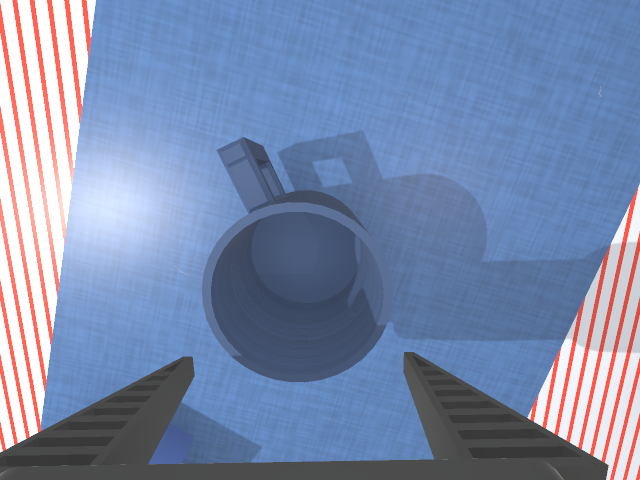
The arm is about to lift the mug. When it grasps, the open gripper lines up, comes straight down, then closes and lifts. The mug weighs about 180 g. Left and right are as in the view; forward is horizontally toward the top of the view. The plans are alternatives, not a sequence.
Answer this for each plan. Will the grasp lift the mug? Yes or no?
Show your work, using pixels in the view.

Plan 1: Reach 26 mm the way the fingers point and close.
Open fingertips: [212, 337] and [391, 333]
Their height above the table: 42 mm
Way in: clear.
The fingers overlap it by 37 mm from their tips.
They meet a corner or a slope.
That's too steep for friction to hold.
Answer: No

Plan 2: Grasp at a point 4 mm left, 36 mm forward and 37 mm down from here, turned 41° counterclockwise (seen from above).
Open fingertips: [232, 317] and [360, 202]
Their height above the table: 31 mm
Way in: clear.
The fingers overlap it by 48 mm from their tips.
Width at the pads: 73 mm
Once gripped, the pads press on it head-on.
Weight: about 180 g
Center of mass: [298, 254], 2 mm horizontally from the middle of where it's gripped
The pads can hold that.
Answer: Yes

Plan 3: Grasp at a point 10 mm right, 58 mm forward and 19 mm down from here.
Open fingertips: [221, 229] and [422, 224]
Their height above the table: 49 mm
Way in: clear.
The fingers overlap it by 30 mm from their tips.
Width at the pads: 65 mm
Once gripped, the pads press on it about 20° from head-on.
Weight: about 180 g
Center of mass: [298, 254], 17 mm horizontally from the middle of where it's gripped
The pads can hold that.
Answer: Yes
